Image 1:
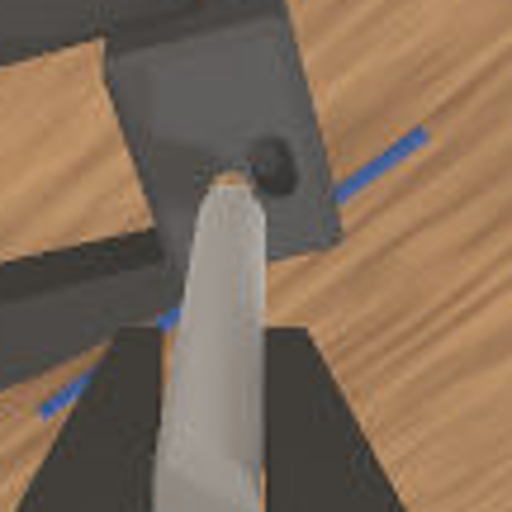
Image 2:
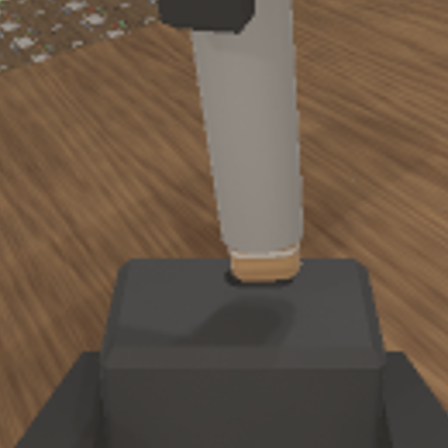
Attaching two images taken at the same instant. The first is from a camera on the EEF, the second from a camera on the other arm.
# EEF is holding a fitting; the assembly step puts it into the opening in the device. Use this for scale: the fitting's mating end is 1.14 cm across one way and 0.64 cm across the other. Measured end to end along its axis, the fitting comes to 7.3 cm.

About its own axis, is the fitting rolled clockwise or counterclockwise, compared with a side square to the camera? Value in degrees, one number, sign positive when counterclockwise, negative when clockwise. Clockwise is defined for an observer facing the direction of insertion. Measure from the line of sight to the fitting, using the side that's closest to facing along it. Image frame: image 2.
-5
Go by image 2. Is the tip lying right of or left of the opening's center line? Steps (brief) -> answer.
Tip at (266, 269), opening at (259, 276)
Gap along the axis ≈ 5.9 mm
Pushed straight in, it lands at (265, 299)
Its miss has a component of 7.0 px right
Scale that way ≈ 5.84 px/mm
Offset = 7.0 / 5.84 = 1.2 mm
Final answer: right
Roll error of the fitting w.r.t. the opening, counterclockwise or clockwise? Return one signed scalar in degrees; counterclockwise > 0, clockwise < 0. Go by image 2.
-3
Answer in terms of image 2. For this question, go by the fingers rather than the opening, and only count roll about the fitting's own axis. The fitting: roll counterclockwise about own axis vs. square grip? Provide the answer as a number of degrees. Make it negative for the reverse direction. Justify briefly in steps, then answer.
Across its tip, its midline runs from (234, 271) to (298, 267)
Square in the fingers, that would run from (235, 266) to (298, 272)
So it's rolled about 13° counterclockwise
Final answer: +13
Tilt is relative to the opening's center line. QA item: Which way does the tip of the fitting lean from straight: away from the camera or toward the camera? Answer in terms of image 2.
The tip leans 3° away from the camera.
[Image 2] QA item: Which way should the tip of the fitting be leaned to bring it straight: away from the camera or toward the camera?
The tip should be leaned 3° toward the camera.
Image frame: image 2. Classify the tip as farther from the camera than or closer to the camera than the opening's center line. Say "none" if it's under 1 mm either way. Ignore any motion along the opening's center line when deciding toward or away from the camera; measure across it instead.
closer
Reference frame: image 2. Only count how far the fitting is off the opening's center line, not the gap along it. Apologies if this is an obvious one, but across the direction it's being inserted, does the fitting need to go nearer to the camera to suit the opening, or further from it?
further
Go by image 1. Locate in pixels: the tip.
(234, 202)
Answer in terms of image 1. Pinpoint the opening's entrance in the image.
(273, 168)
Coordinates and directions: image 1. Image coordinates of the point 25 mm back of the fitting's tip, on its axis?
(226, 282)
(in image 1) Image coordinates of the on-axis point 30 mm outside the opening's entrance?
(285, 273)
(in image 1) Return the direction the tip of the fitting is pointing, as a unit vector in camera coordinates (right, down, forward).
[0.07, -0.43, 0.90]
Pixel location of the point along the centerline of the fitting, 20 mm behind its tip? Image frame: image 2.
(255, 164)
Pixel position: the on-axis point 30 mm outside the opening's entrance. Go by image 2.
(260, 117)
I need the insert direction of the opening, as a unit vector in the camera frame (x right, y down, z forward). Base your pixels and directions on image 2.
[0.00, 0.88, 0.48]
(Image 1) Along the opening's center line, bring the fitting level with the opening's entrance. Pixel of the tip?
(232, 183)
